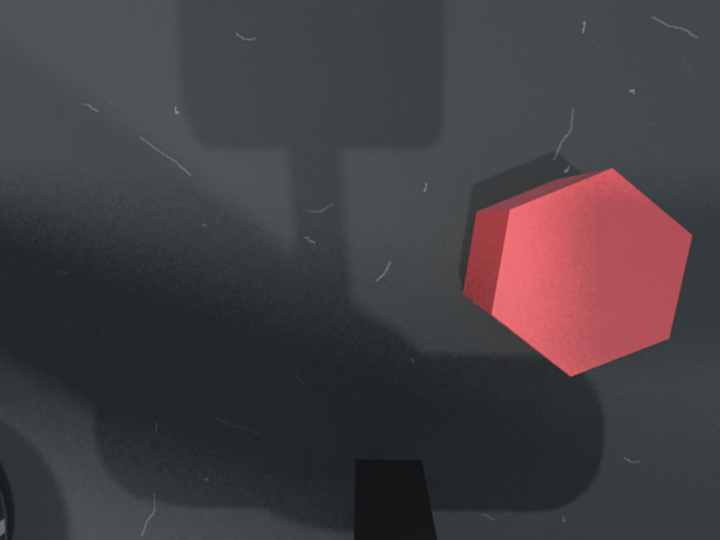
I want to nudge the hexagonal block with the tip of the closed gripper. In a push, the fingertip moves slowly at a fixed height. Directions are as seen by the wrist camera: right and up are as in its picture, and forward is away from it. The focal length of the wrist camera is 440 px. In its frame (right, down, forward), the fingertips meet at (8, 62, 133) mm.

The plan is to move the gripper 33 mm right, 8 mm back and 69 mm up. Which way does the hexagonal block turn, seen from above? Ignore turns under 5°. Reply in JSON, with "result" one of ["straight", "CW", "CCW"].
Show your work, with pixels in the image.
The push goes from (387, 475) to (505, 246).
In the image, it goes mostly up.
The center of mass is at (562, 268). Projected to the push's height, it's at (557, 267).
The push's line passes left of the center of mass.
Pushing up, left of the center of mass, turns it clockwise.
Answer: {"result": "CW"}

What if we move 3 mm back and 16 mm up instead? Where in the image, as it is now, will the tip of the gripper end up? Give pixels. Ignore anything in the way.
(388, 427)

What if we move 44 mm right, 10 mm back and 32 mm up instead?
(547, 378)

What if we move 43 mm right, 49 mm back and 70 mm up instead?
(631, 228)
